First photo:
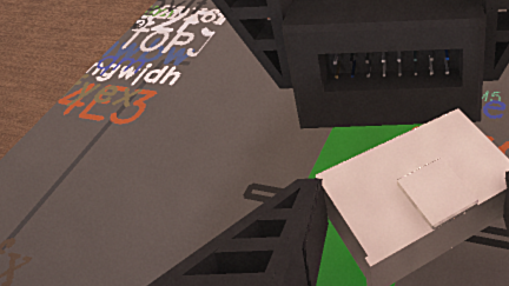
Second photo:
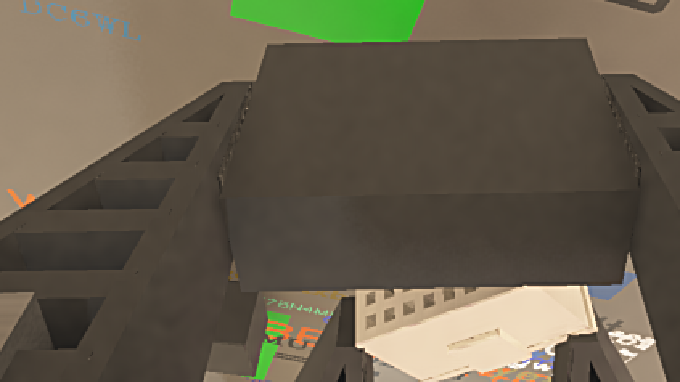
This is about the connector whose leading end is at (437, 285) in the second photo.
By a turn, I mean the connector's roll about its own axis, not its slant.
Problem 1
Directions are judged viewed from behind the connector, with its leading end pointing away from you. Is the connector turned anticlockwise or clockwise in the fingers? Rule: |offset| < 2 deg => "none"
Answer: Clockwise
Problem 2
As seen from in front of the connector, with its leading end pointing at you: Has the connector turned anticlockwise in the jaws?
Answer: Yes
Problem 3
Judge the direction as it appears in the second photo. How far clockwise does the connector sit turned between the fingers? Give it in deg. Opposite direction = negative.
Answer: -4
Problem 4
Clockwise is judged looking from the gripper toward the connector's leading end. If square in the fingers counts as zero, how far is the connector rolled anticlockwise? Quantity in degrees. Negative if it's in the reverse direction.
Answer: -4
